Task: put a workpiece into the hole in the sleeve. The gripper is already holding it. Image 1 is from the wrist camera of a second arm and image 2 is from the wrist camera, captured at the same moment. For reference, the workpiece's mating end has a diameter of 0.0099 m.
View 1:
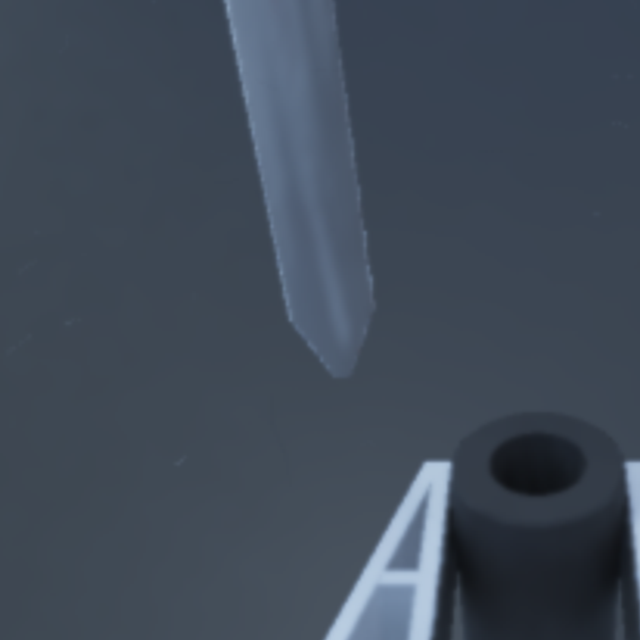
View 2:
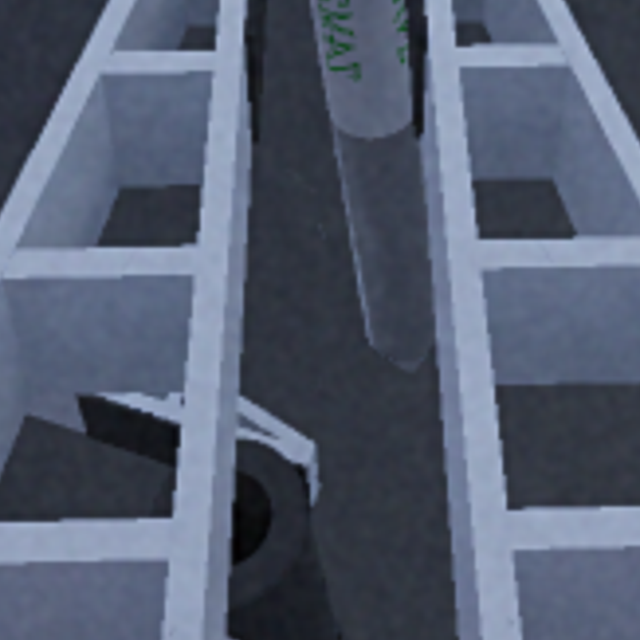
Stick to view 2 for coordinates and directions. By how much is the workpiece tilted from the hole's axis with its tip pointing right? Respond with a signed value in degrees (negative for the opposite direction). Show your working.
Tip at [409, 362]
50 mm back along its center line: [374, 111]
If it were straight, that would be at [380, 114]
The difference has a component of 4.1 px left
At about 9.08 px/mm, that's 4.1 / 9.08 = 0.5 mm
Its rear end leans asin(0.5 / 50) = 1° that way, so its tip points right
Answer: 1
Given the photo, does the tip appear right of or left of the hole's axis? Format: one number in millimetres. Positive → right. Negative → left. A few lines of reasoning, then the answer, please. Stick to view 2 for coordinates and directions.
Tip at [409, 362], hole at [227, 517]
Gap along the axis ≈ 1.1 mm
Pushed straight in, it lands at [410, 367]
Its miss has a component of 208.6 px right
Scale that way ≈ 8.0 px/mm
Offset = 208.6 / 8.0 = 26.1 mm
Answer: 26.1
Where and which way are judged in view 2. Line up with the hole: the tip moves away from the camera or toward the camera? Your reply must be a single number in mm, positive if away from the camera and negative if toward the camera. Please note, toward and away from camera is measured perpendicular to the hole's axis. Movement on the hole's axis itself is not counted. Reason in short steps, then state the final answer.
View 2: tip at [409, 362], hole at [227, 517]
View 1: tip at [342, 372], hole at [537, 463]
Let g be the gap along the axis, d the offset away from view 2's camera, and s the offset to the right in view 2
s ≈ 26.1 mm
In view 2 it looks 7.5 mm out along the axis: 0.44 g + 0.89 d - 0.14 s = 7.5
In view 1 it looks 11.3 mm out along the axis: 0.76 g - 0.33 d + 0.56 s = 11.3
Solving: g = 0.9 mm, d = 12.1 mm
Answer: -12.1
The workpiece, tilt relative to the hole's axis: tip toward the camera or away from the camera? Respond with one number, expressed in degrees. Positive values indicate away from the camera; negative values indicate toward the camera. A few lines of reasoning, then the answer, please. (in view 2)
Tip at [409, 362]
50 mm back along its center line: [374, 111]
If it were straight, that would be at [380, 114]
The difference has a component of 4.3 px away from the camera
At about 7.4 px/mm, that's 4.3 / 7.4 = 0.6 mm
Its rear end leans asin(0.6 / 50) = 1° that way, so its tip points toward the camera
Answer: -1
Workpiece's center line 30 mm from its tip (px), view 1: [302, 135]
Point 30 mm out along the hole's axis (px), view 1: [535, 213]
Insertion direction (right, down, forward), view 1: [0.01, 0.77, 0.64]
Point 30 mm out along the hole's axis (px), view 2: [188, 385]
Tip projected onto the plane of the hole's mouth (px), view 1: [343, 379]
